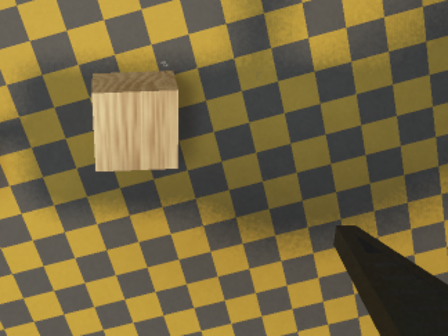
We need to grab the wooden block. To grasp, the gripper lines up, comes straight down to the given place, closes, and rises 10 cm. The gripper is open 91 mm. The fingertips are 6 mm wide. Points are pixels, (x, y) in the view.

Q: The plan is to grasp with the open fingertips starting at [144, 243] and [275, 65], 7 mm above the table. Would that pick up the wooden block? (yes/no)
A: no
